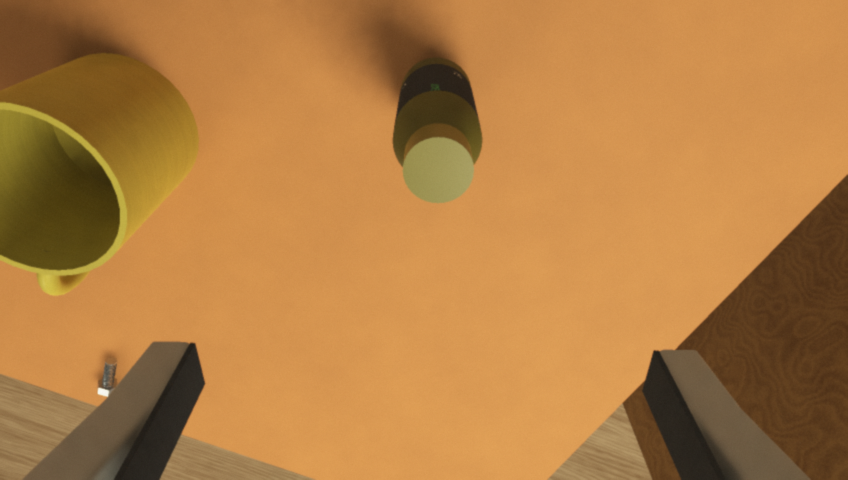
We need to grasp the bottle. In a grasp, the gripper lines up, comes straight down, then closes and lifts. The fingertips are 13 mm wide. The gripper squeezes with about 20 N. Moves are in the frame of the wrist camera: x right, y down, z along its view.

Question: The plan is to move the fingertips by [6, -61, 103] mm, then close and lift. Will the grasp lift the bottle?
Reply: Yes
